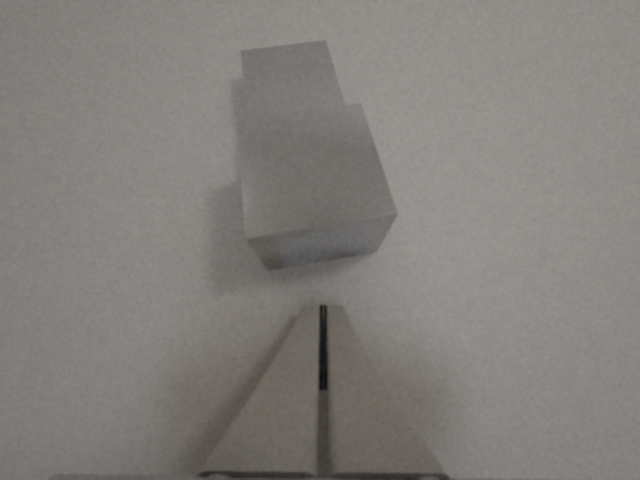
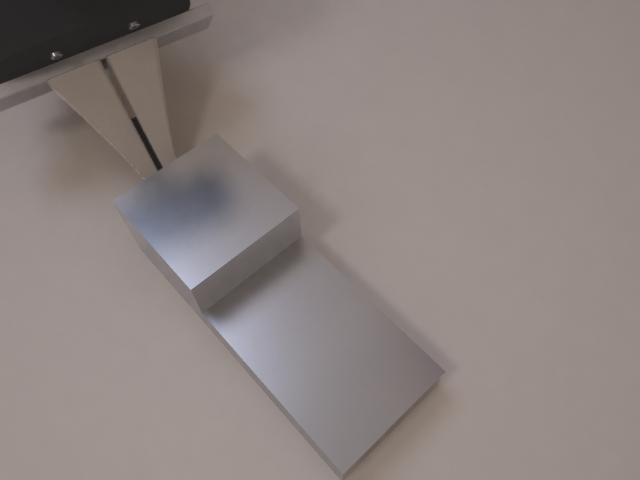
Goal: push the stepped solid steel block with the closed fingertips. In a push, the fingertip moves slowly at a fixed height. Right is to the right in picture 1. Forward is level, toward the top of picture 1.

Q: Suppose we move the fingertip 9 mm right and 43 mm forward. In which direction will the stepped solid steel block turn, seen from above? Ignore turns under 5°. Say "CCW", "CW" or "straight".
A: CCW

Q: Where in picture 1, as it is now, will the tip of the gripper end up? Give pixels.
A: [342, 219]
